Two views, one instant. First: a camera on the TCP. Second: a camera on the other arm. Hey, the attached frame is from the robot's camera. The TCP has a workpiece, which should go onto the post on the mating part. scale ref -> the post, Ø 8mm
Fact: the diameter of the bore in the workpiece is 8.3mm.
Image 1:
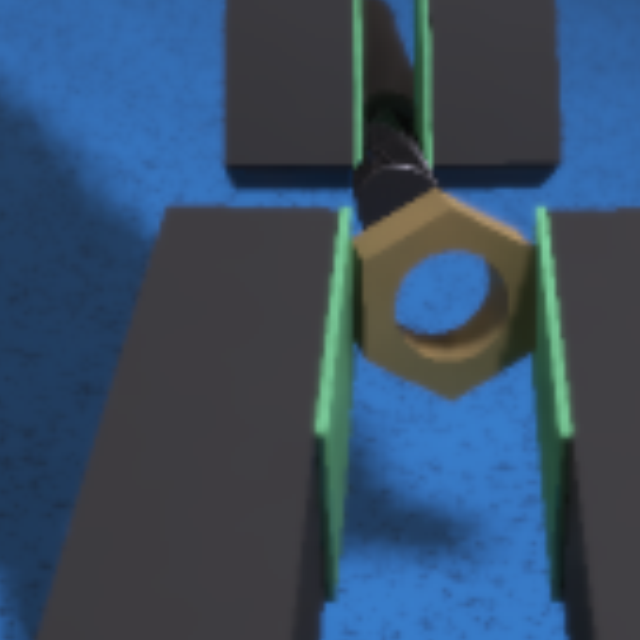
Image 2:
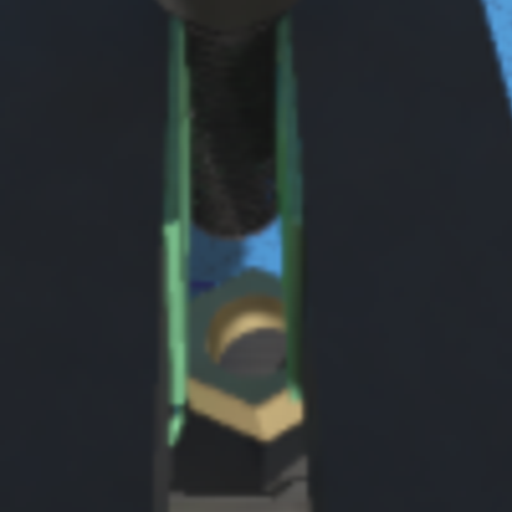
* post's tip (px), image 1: (398, 205)
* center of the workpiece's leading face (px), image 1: (434, 281)
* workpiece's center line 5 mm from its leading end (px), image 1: (447, 299)
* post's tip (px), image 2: (233, 199)
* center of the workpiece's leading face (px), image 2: (254, 335)
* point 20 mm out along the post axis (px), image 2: (235, 316)
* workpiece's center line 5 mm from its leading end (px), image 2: (261, 359)
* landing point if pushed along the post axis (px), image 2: (254, 196)
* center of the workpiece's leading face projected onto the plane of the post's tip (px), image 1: (416, 207)

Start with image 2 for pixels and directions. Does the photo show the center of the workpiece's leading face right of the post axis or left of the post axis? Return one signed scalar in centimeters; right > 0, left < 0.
+0.16

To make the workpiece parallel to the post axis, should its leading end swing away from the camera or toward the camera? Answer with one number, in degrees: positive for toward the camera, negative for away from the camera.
0

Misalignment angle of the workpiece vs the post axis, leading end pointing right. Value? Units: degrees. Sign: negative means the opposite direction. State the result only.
-7

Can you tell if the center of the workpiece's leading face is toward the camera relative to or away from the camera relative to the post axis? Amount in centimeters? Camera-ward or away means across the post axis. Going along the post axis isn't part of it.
0.02 cm away
